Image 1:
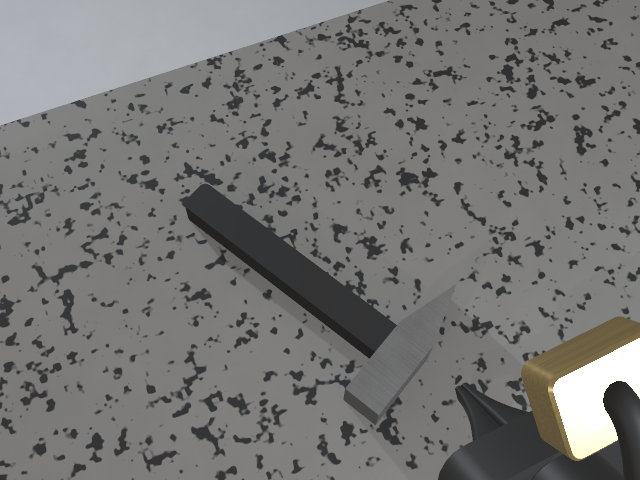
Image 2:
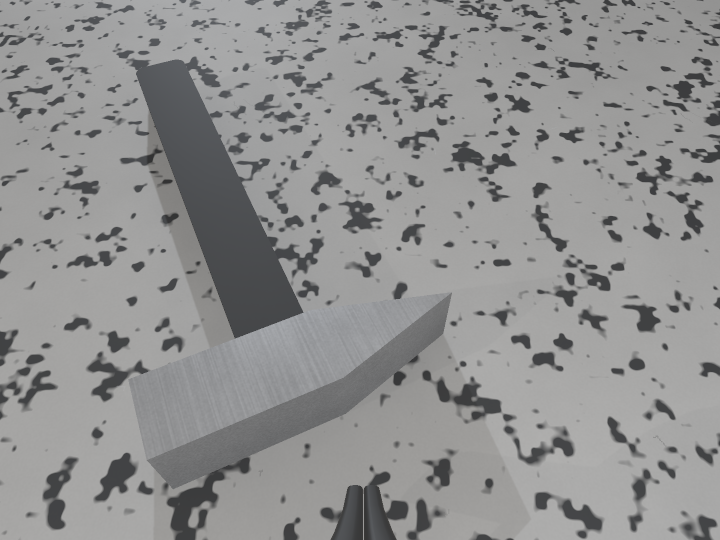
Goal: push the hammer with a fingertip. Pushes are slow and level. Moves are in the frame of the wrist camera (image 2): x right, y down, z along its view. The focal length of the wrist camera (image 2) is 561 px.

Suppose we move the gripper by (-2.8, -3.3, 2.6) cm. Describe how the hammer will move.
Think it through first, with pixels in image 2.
The push goes from (363, 500) to (276, 363).
In image 2, it goes mostly up.
The center of mass is at (271, 357).
The push's line passes through the center of mass.
Pushing up, through the center of mass, slides it with almost no turn.
Answer: It slides along with almost no turn.

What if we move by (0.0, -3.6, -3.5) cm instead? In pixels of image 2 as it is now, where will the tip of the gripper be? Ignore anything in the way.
(364, 400)

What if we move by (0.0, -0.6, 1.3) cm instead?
(363, 460)
